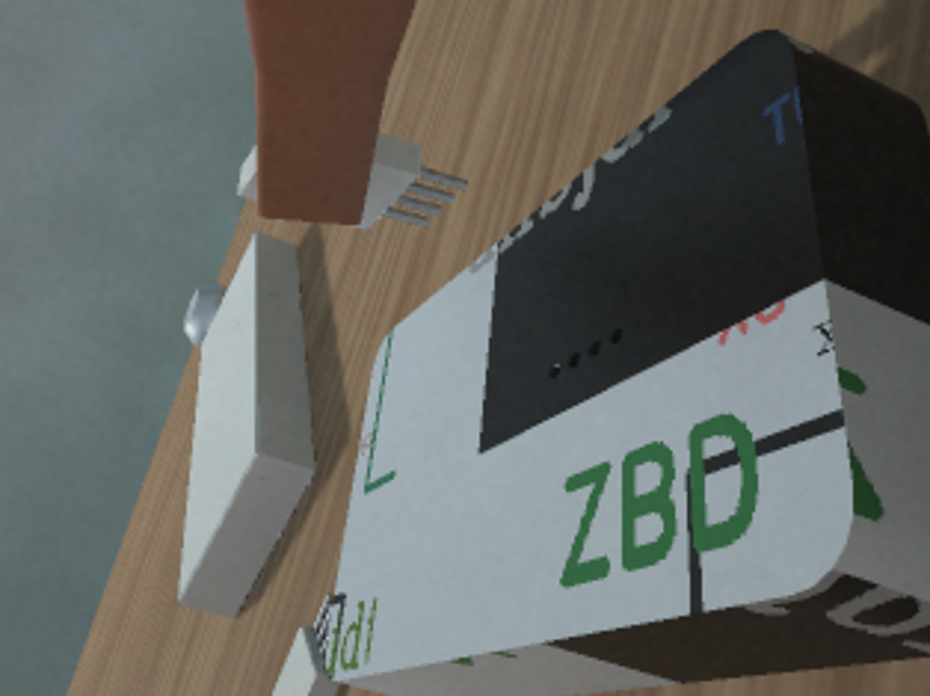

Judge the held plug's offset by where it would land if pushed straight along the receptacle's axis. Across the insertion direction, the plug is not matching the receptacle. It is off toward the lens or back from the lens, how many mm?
Back from the lens, 30.9 mm.
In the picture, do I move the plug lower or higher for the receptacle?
Move it lower in the picture.
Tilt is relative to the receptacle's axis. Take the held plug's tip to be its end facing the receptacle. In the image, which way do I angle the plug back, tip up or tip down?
Tip down
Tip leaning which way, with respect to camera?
Away from the camera.
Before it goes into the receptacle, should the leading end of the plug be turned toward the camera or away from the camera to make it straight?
toward
